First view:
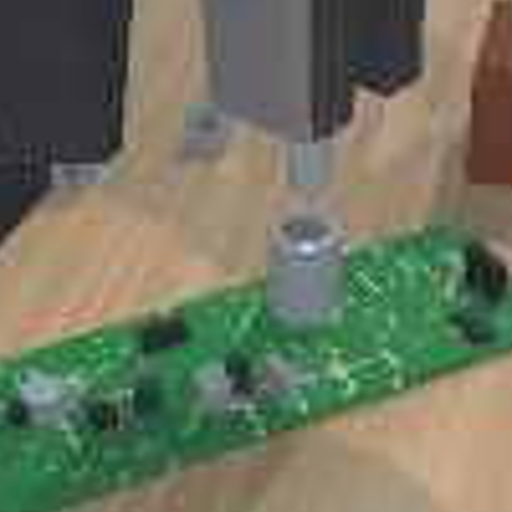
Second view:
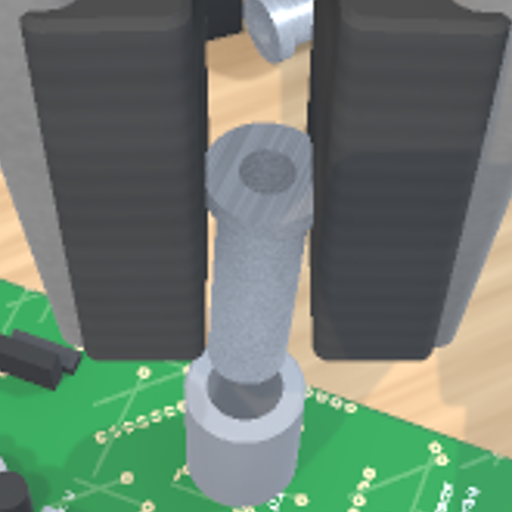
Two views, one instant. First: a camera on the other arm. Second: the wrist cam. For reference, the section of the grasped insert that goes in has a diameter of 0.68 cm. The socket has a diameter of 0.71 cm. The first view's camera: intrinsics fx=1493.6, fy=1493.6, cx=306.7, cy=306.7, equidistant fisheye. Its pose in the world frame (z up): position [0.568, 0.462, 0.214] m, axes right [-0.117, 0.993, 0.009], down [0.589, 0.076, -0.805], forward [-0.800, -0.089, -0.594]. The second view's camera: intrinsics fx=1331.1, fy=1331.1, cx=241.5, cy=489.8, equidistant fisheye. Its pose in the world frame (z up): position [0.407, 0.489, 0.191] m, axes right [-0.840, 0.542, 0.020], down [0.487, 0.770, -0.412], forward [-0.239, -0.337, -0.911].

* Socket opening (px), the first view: (304, 228)
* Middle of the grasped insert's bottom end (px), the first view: (309, 187)
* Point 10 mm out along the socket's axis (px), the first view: (305, 174)
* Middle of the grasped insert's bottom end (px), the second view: (247, 349)
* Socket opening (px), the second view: (245, 385)
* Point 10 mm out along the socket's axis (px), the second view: (247, 329)
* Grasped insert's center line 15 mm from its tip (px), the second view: (258, 250)
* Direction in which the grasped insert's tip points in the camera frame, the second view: [-0.06, 0.41, 0.91]
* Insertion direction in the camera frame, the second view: [-0.02, 0.41, 0.91]
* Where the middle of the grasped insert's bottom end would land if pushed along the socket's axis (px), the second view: (245, 393)
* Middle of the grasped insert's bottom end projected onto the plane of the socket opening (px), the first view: (308, 230)

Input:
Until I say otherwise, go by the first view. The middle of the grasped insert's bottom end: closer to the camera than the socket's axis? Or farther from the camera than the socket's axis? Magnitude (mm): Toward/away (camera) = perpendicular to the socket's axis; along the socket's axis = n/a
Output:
0.5 mm closer

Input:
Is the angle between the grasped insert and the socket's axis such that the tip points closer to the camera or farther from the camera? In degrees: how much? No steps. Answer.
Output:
2 deg closer

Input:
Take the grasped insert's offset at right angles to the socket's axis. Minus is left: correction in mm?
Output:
-0.6 mm

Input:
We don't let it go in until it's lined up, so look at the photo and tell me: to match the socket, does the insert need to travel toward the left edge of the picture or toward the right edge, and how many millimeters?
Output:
Toward the left edge, 0.6 mm

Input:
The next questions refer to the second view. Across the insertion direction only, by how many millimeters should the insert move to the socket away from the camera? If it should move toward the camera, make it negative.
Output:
+0.8 mm

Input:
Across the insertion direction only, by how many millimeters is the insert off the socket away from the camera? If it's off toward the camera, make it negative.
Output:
-0.8 mm
